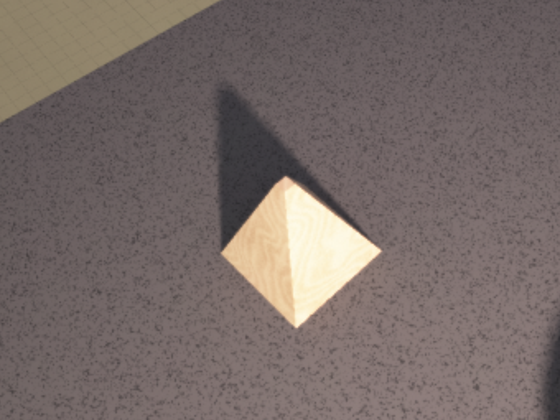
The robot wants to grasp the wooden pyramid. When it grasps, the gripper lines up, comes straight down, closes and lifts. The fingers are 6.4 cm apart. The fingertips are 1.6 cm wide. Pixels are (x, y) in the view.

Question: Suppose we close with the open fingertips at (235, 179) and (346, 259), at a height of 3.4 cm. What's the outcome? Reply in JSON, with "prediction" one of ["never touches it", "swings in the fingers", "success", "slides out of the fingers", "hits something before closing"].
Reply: {"prediction": "success"}
